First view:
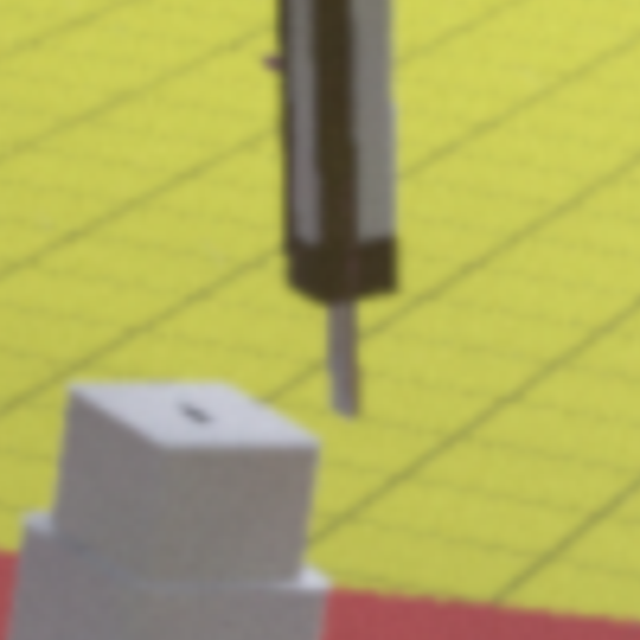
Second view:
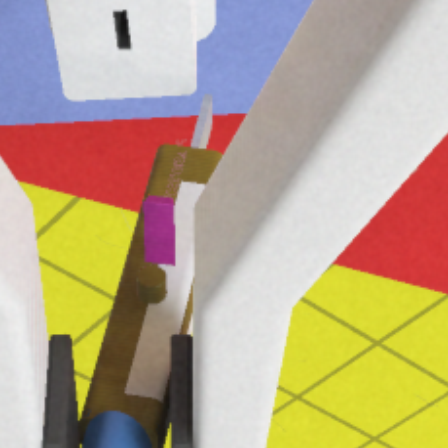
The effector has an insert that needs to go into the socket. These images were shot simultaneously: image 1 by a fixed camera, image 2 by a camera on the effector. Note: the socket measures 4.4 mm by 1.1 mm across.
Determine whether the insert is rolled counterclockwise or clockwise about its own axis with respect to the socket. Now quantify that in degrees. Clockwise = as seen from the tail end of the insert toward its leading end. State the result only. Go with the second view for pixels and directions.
clockwise, 4 degrees

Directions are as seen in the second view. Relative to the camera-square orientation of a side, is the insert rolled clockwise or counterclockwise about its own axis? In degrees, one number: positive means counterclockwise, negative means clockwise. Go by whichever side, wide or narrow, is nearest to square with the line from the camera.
10

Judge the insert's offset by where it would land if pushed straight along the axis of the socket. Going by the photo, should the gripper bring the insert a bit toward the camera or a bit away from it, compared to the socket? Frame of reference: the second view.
A bit toward the camera, 8 mm.

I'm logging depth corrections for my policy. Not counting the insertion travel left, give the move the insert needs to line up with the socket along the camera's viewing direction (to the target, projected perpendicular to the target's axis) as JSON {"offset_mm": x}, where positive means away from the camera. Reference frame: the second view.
{"offset_mm": -8}
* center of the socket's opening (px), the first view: [194, 413]
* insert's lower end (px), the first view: [345, 413]
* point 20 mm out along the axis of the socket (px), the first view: [231, 146]
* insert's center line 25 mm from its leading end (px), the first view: [335, 77]
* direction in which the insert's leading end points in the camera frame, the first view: [0.09, 0.91, 0.40]
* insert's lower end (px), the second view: [208, 109]
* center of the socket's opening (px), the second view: [122, 30]
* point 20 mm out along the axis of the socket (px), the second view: [115, 179]
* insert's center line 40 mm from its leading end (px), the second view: [123, 430]
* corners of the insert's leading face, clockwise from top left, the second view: [204, 93], [212, 94], [211, 125], [204, 124]
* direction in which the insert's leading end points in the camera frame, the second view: [0.19, -0.81, 0.55]
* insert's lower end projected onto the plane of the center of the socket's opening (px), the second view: [208, 93]
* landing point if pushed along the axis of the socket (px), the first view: [340, 444]

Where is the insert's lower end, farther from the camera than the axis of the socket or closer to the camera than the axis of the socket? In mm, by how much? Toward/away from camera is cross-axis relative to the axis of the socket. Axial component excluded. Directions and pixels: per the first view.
closer, 4 mm

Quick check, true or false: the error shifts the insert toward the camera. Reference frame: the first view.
True
